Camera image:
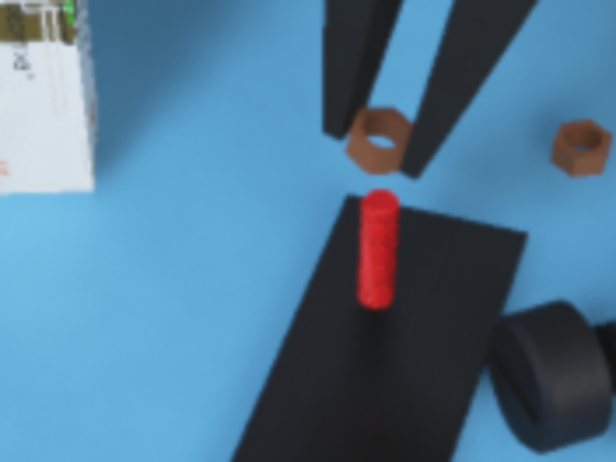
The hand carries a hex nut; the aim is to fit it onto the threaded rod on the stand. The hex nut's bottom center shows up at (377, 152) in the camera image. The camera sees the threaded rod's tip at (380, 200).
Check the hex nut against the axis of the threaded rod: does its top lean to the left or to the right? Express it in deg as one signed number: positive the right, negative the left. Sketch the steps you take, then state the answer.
Bottom at (377, 152)
10 mm back along its center line: (391, 107)
If it were straight, that would be at (379, 102)
The difference has a component of 12.2 px to the right
At about 6.61 px/mm, that's 12.2 / 6.61 = 1.8 mm
Its top leans asin(1.8 / 10) = 10° that way, so its bottom points to the left
So: 10
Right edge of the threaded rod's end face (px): (399, 201)
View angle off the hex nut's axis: 44°
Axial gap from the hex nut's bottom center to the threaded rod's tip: 9.7 mm
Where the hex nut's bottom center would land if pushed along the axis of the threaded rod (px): (374, 197)
